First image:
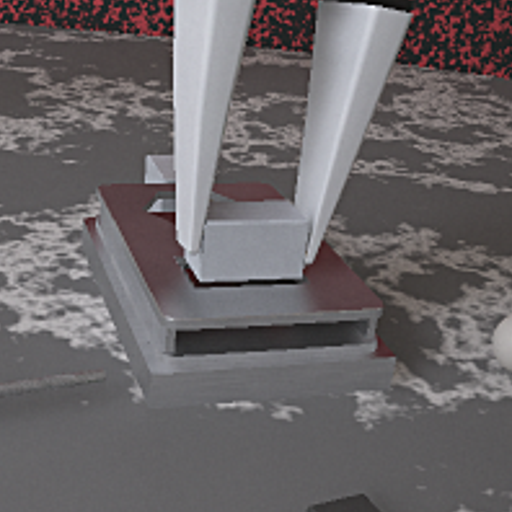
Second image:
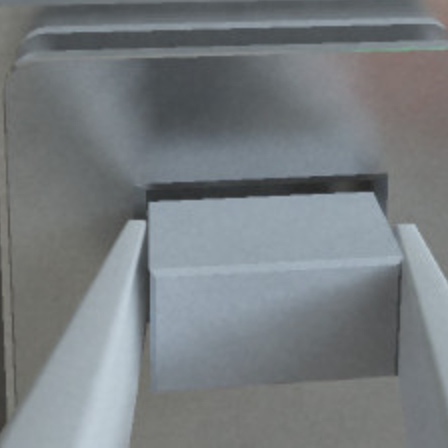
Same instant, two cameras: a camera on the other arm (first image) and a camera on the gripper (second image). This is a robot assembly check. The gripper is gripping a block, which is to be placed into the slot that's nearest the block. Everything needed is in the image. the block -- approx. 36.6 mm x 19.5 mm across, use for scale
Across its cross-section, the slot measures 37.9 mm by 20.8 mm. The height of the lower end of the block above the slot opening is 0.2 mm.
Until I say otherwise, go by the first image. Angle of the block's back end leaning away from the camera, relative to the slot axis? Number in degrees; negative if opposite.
0

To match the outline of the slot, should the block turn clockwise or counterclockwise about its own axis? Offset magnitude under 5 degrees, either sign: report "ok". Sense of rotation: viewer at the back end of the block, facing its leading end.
ok

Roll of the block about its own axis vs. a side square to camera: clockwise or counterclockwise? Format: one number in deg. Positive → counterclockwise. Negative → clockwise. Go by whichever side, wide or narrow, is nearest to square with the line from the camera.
+20

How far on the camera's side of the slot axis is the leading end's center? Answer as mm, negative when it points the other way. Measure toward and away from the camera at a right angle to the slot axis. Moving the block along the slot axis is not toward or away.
0

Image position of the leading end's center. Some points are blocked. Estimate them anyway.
(242, 269)

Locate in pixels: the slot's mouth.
(242, 270)

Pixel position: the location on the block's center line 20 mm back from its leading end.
(248, 216)

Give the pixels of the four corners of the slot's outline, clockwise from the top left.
(181, 259), (283, 256), (303, 281), (197, 285)

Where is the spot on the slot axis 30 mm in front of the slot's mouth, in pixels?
(251, 189)

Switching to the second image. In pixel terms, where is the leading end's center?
(261, 249)

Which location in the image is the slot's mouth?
(262, 248)

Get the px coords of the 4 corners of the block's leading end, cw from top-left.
(154, 204), (366, 194), (363, 292), (155, 304)

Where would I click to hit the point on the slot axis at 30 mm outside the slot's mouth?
(286, 361)

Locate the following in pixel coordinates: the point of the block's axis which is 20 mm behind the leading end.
(276, 319)

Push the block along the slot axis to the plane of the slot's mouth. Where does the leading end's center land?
(261, 248)

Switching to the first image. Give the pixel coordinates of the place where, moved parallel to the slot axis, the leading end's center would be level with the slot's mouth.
(242, 270)
